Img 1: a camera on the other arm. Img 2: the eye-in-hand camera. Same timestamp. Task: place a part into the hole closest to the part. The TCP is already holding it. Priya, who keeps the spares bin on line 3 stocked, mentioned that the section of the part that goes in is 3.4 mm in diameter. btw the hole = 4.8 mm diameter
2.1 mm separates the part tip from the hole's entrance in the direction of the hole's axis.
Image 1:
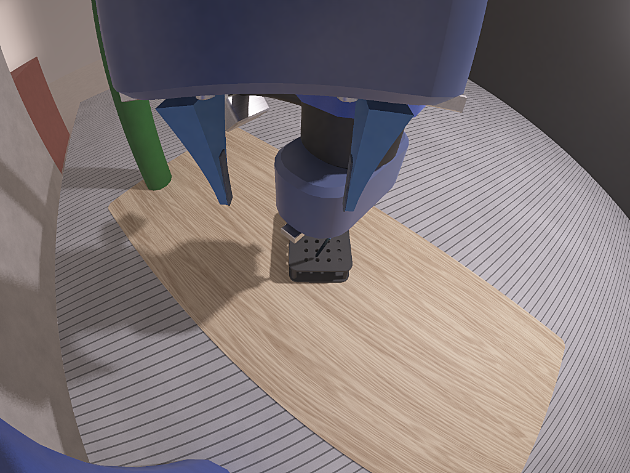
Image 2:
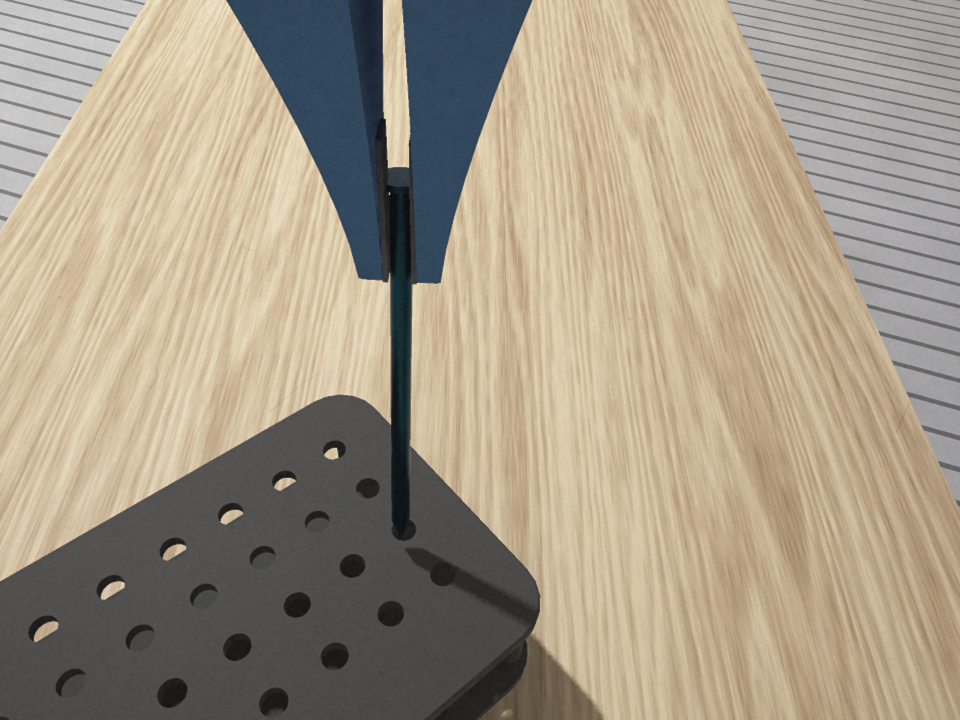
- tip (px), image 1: [315, 256]
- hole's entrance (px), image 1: [317, 259]
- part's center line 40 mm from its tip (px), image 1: [326, 241]
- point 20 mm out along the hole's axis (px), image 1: [318, 249]
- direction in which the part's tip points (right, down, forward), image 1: [-0.25, 0.42, 0.87]
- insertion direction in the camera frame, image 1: [-0.06, 0.59, 0.81]
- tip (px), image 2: [400, 538]
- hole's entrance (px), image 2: [403, 529]
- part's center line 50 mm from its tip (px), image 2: [401, 307]
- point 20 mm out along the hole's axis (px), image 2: [401, 472]
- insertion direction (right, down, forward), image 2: [-0.05, 0.66, 0.75]
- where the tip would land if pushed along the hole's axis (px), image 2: [400, 543]
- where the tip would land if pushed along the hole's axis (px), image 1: [315, 258]
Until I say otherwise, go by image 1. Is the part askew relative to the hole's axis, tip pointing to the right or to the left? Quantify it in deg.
left, 12 deg
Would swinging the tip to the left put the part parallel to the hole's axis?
no
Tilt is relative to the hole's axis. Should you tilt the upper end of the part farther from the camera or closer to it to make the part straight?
farther
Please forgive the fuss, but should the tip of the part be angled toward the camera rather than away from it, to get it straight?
Yes
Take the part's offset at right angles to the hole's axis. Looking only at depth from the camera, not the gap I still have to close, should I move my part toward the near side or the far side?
Toward the near side.
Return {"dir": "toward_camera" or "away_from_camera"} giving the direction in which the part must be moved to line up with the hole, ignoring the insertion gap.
{"dir": "toward_camera"}
